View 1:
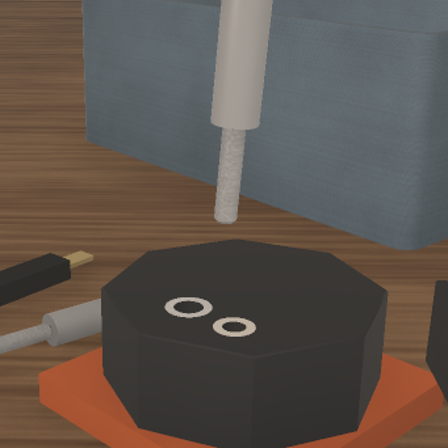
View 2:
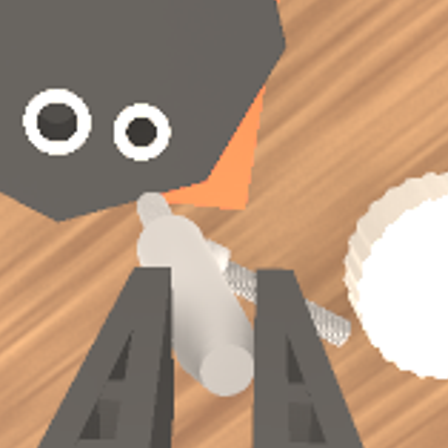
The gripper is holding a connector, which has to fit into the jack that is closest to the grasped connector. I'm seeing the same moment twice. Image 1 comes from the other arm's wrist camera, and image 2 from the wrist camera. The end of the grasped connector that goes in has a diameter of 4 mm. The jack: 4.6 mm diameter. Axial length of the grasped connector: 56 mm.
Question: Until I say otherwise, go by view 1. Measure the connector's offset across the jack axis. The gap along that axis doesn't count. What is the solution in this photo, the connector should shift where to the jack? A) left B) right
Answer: B
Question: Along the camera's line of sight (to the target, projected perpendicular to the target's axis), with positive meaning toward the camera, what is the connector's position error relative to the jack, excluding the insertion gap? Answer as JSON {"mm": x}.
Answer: {"mm": 3.2}
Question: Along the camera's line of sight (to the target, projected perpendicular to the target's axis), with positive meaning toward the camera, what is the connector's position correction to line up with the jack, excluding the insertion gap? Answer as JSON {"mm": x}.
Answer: {"mm": -3.2}
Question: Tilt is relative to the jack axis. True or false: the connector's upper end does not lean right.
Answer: false
